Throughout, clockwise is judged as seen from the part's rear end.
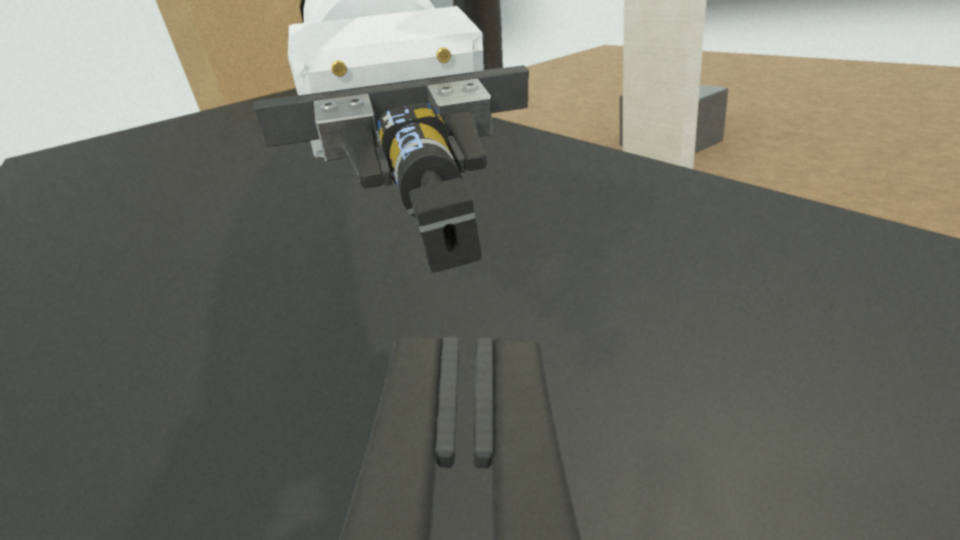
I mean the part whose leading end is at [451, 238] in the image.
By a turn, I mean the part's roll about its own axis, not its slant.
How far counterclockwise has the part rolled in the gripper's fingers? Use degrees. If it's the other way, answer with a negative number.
-5
